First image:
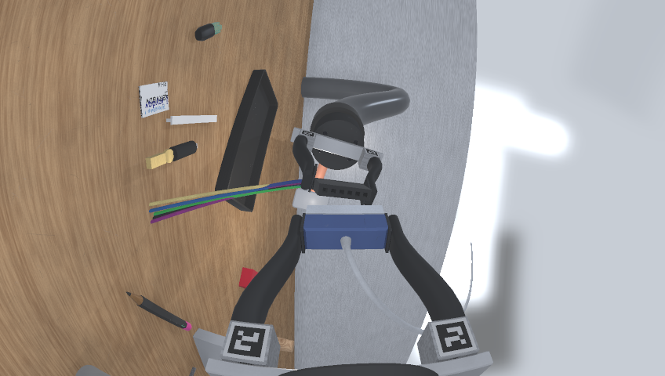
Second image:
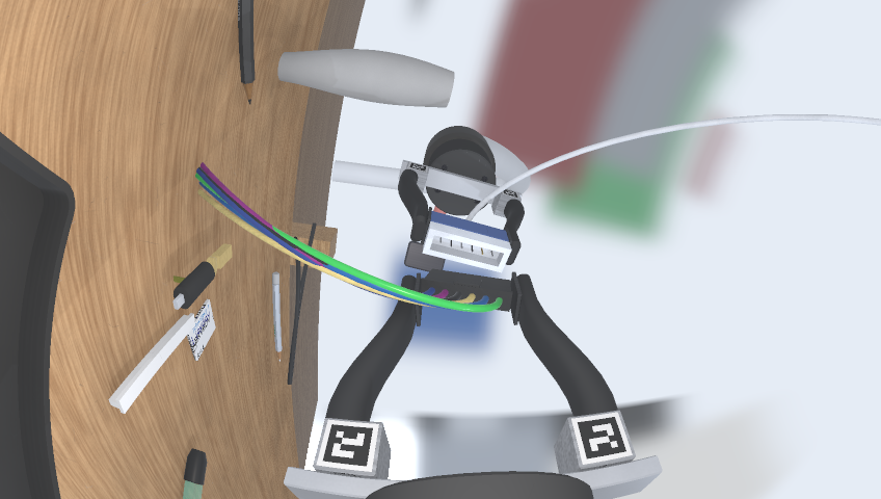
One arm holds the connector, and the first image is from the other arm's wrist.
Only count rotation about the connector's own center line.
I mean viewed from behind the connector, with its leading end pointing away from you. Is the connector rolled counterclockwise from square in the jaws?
no

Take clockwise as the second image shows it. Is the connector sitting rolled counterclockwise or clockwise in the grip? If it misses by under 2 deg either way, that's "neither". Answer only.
clockwise

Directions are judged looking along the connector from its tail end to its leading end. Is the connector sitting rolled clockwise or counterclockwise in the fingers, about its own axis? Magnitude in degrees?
clockwise, 6 deg
